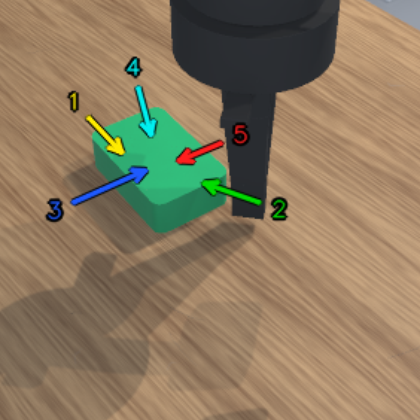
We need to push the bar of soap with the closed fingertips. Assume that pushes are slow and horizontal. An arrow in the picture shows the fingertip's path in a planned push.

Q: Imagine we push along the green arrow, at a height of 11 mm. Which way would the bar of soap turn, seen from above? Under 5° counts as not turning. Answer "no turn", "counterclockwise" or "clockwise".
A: no turn

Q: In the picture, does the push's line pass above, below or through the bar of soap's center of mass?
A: Through it

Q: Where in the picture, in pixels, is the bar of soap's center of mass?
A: [158, 167]

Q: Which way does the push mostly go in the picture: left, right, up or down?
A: left

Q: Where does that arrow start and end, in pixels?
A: From [259, 202] to [204, 183]
